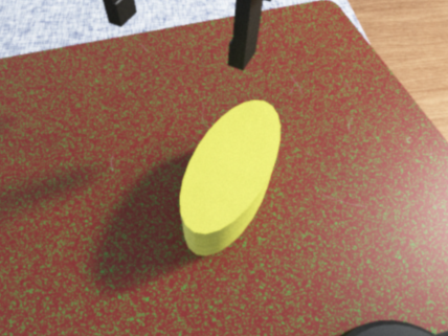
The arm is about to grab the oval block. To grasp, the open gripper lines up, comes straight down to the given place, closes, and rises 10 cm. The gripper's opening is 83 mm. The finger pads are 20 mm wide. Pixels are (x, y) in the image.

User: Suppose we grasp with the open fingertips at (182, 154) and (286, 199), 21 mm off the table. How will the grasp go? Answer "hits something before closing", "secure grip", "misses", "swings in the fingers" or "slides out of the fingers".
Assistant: secure grip
